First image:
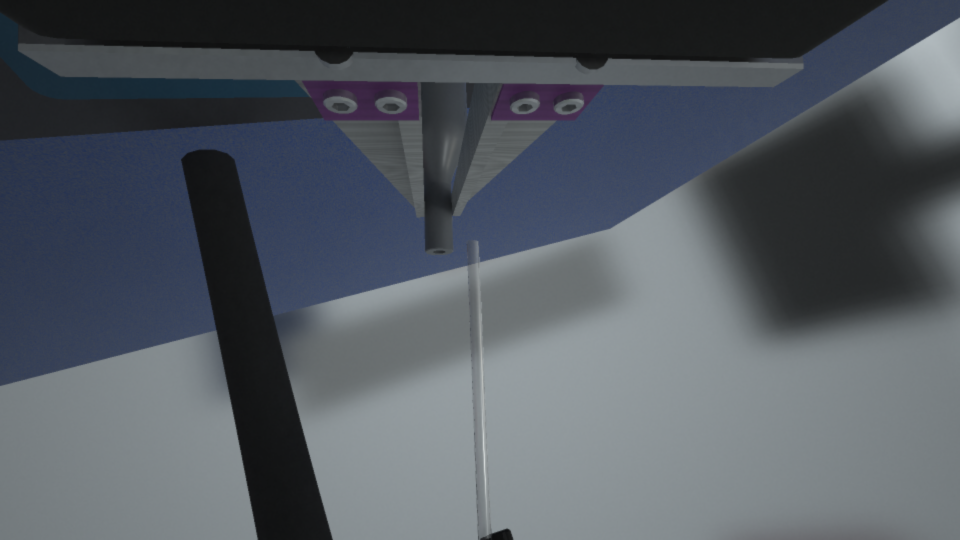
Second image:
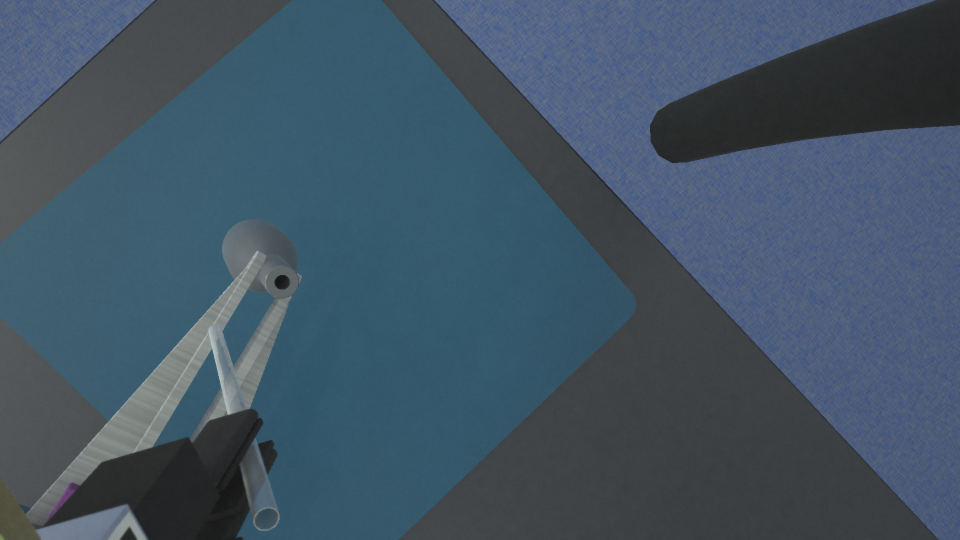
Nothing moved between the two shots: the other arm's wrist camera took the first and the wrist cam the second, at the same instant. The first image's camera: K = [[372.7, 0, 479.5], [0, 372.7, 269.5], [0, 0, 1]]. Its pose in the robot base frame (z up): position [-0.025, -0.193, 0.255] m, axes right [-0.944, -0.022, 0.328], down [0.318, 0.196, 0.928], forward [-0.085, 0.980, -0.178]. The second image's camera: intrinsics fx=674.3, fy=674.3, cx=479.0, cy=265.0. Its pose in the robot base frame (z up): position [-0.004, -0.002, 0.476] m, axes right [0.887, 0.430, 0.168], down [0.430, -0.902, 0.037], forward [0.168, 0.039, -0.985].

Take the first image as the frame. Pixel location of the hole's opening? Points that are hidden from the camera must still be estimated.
(439, 252)

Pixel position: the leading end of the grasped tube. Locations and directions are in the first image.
(472, 241)

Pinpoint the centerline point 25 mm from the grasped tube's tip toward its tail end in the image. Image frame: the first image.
(475, 307)

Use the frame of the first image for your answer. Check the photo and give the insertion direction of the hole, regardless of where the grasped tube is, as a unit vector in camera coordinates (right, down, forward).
[-0.05, -0.98, 0.19]

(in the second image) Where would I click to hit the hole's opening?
(282, 282)

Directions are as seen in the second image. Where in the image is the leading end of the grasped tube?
(215, 330)

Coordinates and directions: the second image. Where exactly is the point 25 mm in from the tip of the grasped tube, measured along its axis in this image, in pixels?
(220, 348)

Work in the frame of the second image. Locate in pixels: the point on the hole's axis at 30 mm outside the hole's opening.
(295, 298)

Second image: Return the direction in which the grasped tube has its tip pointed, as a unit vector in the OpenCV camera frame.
[-0.42, -0.16, 0.90]

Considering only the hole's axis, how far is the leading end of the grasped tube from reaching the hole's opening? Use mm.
2.9 mm

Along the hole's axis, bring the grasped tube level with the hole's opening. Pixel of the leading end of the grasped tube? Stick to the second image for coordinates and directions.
(214, 328)

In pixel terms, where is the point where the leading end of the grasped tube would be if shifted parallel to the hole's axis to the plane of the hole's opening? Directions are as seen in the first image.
(472, 234)

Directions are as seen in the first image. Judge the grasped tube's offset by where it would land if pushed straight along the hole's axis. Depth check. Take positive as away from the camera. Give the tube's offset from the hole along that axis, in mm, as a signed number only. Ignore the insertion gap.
-25.8

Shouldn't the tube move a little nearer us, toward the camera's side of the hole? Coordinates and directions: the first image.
No

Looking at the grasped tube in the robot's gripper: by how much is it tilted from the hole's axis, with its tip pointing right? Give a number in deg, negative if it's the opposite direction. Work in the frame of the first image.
0
